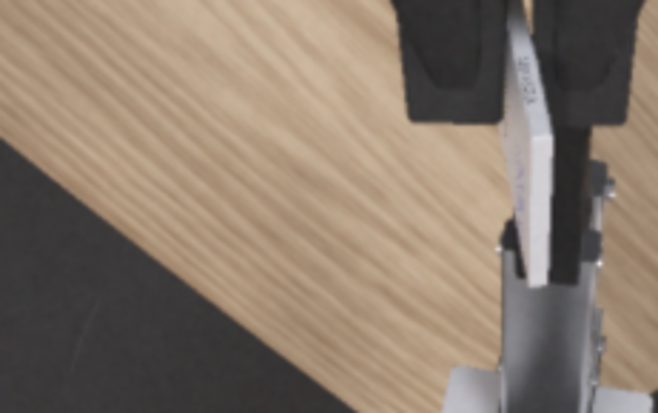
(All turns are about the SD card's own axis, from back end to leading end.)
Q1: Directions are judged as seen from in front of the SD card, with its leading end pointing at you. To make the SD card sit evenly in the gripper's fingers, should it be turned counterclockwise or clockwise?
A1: counterclockwise
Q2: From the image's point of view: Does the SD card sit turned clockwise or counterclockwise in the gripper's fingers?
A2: counterclockwise
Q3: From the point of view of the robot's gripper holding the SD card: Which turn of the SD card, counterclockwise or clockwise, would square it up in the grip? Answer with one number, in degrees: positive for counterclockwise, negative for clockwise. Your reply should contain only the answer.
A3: -10
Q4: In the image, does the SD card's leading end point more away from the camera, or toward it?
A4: away
